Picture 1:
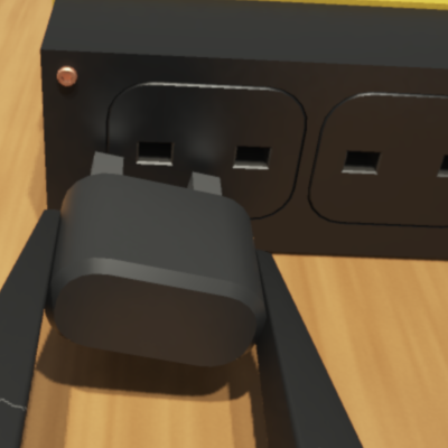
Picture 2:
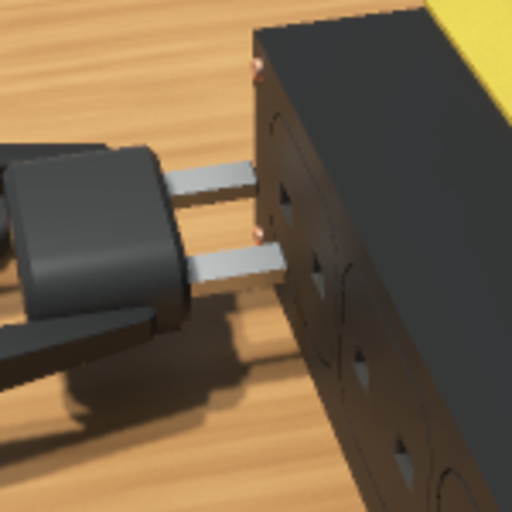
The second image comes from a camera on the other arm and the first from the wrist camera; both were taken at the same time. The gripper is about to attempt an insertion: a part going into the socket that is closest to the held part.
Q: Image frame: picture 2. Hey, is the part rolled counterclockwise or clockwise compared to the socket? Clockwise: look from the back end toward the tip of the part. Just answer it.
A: Clockwise

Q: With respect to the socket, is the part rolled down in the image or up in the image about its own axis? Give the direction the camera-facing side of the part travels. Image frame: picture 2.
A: Down

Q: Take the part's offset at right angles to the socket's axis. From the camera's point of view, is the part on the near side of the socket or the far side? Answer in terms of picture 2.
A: The far side.

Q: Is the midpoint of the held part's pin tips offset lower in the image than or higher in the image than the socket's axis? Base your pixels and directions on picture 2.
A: Higher

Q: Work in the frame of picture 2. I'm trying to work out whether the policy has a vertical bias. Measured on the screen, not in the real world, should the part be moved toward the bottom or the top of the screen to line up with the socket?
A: Bottom
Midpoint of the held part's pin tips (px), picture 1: (156, 170)
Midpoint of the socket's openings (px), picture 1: (203, 155)
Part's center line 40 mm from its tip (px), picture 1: (155, 292)
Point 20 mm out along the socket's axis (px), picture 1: (208, 207)
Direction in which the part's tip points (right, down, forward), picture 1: [0.00, -0.59, 0.81]
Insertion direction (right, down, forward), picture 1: [0.00, -0.59, 0.81]
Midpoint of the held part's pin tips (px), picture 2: (269, 219)
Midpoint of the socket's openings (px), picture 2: (301, 238)
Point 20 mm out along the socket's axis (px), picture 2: (193, 254)
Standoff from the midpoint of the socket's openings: 3.3 mm
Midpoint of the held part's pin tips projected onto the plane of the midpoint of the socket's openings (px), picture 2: (286, 216)
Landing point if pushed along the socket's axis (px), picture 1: (156, 162)

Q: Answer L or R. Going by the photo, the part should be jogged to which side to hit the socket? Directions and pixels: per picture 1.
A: R
